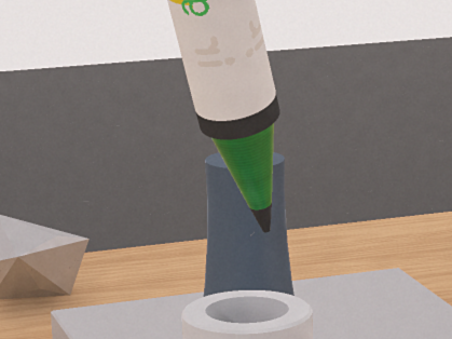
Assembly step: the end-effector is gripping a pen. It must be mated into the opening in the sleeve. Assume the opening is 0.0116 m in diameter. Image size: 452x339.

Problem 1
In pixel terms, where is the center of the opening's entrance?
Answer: (247, 309)
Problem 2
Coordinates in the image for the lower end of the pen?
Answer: (266, 230)
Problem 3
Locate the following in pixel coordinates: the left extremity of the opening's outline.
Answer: (205, 310)
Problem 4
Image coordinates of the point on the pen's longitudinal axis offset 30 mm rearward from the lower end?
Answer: (220, 36)
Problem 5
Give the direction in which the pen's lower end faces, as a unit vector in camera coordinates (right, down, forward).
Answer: [0.17, 0.80, 0.58]
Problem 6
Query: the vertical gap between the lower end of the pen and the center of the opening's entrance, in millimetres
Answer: 11 mm
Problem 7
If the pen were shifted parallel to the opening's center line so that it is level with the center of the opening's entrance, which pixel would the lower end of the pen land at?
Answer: (268, 304)
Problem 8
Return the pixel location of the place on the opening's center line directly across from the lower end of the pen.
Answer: (244, 234)
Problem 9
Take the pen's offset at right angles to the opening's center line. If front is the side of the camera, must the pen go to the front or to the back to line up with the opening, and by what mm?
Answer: To the front, 2 mm.
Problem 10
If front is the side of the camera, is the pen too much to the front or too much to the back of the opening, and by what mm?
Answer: Too much to the back, 2 mm.
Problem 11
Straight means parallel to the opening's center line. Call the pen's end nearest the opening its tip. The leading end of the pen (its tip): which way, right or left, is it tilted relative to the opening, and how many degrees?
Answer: Right, 10°
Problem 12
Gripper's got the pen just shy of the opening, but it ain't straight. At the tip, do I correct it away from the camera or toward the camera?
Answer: Toward
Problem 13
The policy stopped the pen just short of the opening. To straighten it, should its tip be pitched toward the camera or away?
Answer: Its tip should be pitched toward the camera.
